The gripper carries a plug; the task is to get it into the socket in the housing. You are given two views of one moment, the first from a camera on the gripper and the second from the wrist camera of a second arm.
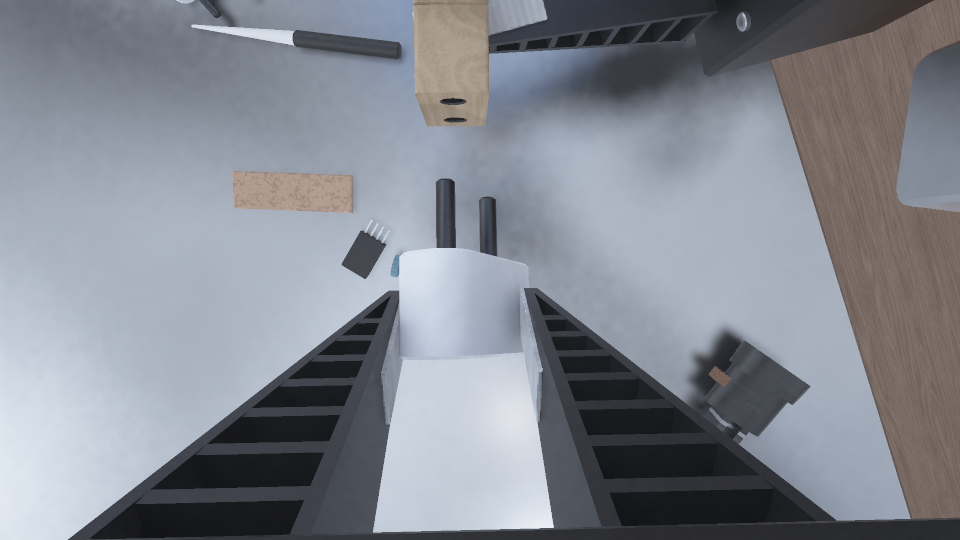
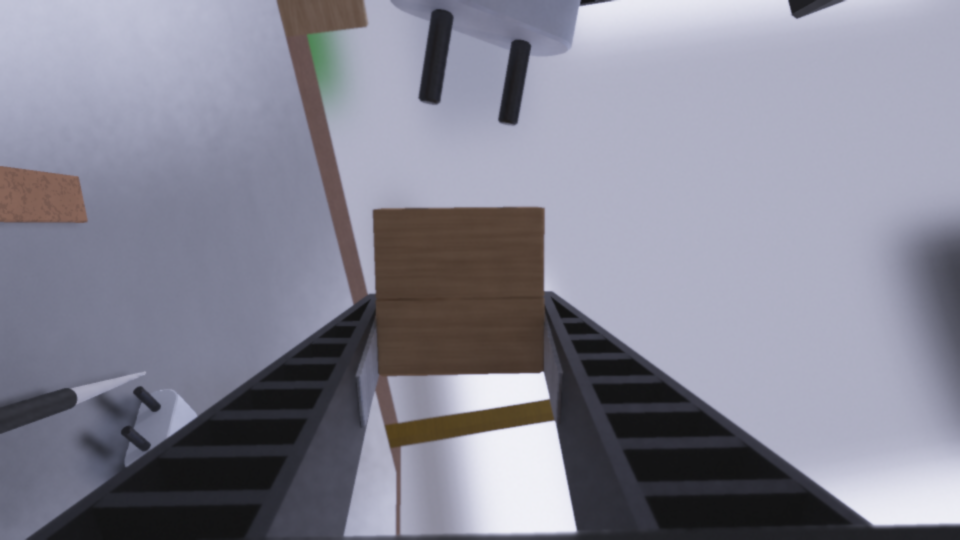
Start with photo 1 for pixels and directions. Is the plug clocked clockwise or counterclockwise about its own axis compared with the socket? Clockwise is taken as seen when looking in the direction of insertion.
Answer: counterclockwise

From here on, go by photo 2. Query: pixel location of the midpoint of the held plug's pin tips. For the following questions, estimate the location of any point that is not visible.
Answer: [469, 114]

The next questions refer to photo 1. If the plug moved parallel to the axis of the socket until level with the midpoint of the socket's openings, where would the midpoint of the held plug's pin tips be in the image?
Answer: [466, 109]

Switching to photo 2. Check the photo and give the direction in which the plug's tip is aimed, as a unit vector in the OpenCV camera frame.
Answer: [-0.17, 0.98, 0.13]

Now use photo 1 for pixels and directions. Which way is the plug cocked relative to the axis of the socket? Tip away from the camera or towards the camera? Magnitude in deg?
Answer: away, 10°

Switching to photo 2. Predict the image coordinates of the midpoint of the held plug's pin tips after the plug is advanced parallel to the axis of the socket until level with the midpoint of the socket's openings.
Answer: [471, 208]

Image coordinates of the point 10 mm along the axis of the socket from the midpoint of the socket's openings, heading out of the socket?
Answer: [458, 160]

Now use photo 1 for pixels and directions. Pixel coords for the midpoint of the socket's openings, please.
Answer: [454, 111]

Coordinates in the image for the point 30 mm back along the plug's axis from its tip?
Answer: [469, 315]

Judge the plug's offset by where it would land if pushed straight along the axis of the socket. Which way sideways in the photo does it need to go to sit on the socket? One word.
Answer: left

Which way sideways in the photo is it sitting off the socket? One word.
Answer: right

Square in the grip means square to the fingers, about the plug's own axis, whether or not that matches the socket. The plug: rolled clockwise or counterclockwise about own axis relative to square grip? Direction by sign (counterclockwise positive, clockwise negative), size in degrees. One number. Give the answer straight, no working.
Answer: +31

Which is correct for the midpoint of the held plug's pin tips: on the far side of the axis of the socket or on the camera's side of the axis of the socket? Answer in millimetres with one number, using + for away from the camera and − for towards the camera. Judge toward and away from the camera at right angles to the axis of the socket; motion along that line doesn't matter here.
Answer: -2.5

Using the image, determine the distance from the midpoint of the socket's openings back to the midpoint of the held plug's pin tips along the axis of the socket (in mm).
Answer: 19.0 mm

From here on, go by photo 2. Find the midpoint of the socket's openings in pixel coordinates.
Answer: [459, 207]

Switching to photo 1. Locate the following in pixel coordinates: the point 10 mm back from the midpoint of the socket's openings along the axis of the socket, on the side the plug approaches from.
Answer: [454, 153]

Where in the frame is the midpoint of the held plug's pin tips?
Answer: [467, 189]

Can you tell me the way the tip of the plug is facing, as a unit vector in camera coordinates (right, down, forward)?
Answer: [-0.02, -0.99, 0.13]

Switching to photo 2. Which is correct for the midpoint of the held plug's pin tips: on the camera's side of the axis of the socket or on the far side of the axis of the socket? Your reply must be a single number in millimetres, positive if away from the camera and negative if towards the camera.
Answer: -3.0
